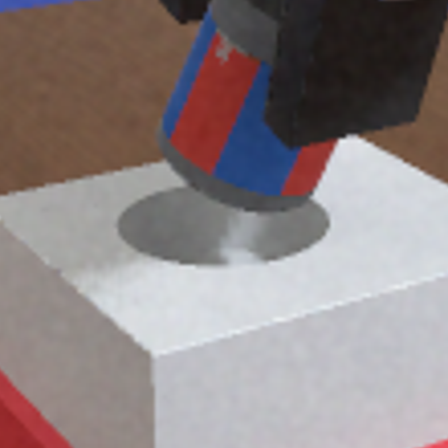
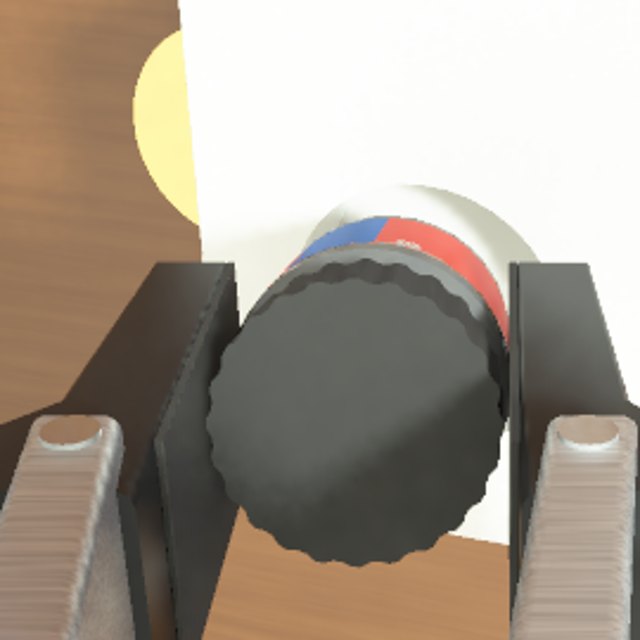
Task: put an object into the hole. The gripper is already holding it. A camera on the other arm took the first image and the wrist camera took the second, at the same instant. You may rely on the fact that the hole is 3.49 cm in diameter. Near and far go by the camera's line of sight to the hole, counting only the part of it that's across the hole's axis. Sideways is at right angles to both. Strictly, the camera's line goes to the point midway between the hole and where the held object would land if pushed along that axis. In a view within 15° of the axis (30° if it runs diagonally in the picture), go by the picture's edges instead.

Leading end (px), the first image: (231, 170)
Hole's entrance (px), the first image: (223, 221)
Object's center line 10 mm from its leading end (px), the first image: (253, 120)
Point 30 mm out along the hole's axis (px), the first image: (221, 47)
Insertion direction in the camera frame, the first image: [-0.02, 0.95, 0.32]
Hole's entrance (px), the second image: (425, 319)
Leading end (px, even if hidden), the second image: (391, 330)
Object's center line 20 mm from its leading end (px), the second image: (377, 366)
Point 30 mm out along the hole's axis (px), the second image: (326, 437)
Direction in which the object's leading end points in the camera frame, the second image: [0.00, -0.18, 0.98]
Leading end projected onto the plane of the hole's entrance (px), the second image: (416, 302)
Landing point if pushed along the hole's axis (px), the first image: (231, 217)
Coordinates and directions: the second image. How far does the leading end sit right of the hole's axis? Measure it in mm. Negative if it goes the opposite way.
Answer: -2.2
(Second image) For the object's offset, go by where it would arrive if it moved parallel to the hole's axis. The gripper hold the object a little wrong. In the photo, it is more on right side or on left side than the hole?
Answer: Left side
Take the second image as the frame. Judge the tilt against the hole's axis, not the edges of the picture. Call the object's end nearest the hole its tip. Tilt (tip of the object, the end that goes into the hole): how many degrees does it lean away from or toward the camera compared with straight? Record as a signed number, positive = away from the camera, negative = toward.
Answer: 23°
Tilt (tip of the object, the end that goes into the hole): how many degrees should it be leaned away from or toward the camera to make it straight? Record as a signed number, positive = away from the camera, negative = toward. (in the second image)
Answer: -23°
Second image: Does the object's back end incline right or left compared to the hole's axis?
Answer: Right
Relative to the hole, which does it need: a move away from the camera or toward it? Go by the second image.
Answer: away
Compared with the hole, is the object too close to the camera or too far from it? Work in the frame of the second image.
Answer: Too close
